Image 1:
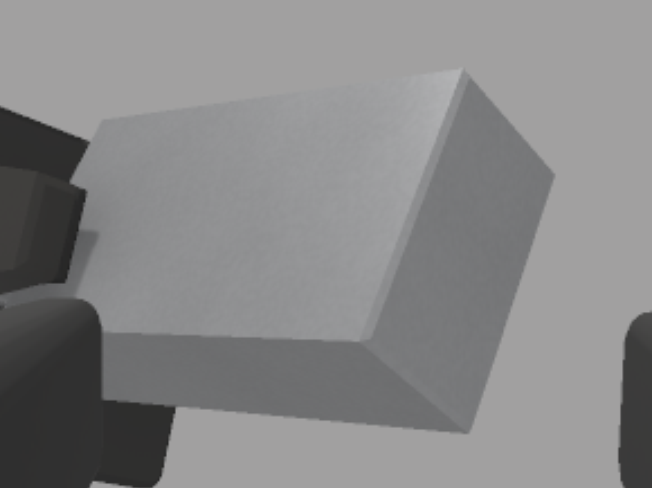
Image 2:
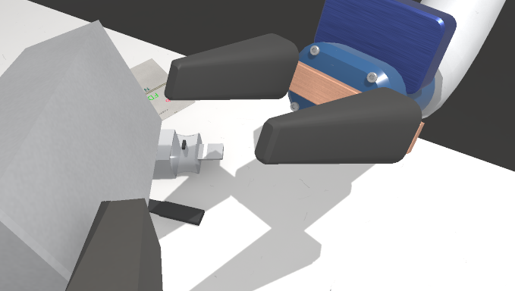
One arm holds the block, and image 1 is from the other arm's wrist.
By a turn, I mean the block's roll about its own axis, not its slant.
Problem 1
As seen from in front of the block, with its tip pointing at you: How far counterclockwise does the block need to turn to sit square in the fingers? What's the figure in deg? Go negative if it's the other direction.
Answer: 16
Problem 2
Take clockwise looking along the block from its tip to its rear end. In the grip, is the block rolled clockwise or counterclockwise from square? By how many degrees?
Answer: 16° clockwise
